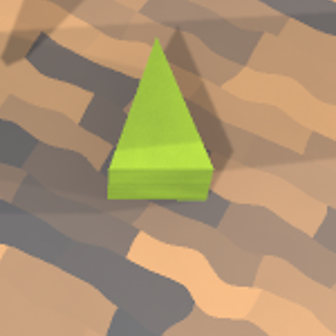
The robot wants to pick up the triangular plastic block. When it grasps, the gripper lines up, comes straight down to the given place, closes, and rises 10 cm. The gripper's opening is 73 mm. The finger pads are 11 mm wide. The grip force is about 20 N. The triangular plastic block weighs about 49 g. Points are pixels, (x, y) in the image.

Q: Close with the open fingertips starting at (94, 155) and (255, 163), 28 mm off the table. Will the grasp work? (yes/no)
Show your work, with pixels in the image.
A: Way in: clear.
The fingers overlap it by 5 mm from their tips.
Width at the pads: 45 mm
Once gripped, the pads press on it about 5° from head-on.
Weight: about 49 g
Center of mass: (157, 139), 16 mm horizontally from the middle of where it's gripped
The pads can hold that.
Answer: yes
